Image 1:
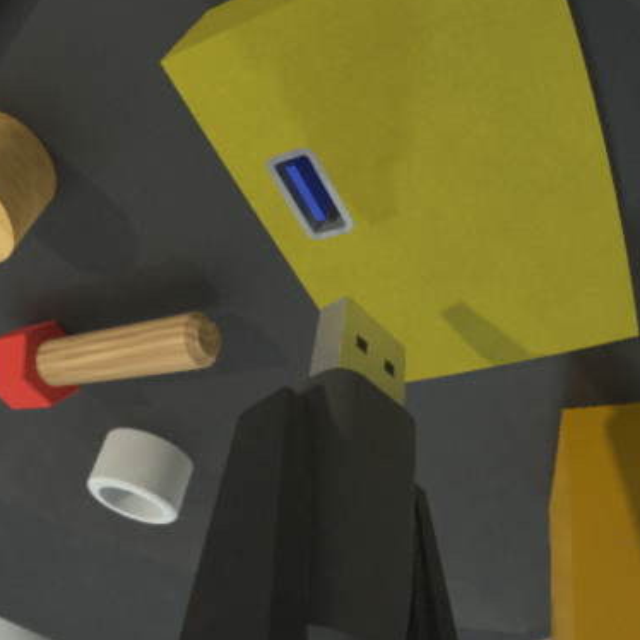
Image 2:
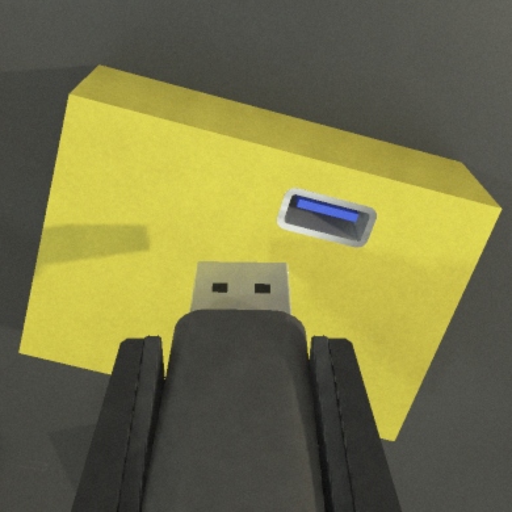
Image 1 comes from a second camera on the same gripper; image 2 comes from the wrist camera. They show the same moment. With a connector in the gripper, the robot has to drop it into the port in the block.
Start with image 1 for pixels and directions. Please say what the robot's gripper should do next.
Swing the connector's back end 3° to the left and 2° further from the camera, pivoting on its tip. Twist it 15° clockwise, as seen from its back end. Move the connector 10.6 mm to the left and 7.5 mm nearer to the camera. Then slide it straight in.
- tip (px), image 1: (364, 328)
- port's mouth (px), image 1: (310, 196)
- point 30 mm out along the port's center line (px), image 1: (256, 375)
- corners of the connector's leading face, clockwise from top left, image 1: (319, 308), (347, 293), (406, 347), (379, 360)
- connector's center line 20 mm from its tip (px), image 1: (351, 467)
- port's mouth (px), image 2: (326, 218)
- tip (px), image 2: (242, 275)
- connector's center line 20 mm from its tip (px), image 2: (237, 394)
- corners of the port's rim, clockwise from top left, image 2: (292, 193), (370, 213), (360, 242), (282, 222)
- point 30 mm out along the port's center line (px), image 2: (360, 349)
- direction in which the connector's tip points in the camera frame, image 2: [0.03, -0.37, 0.93]
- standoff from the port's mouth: 14.3 mm
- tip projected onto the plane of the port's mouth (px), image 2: (243, 223)
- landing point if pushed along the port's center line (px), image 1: (376, 252)
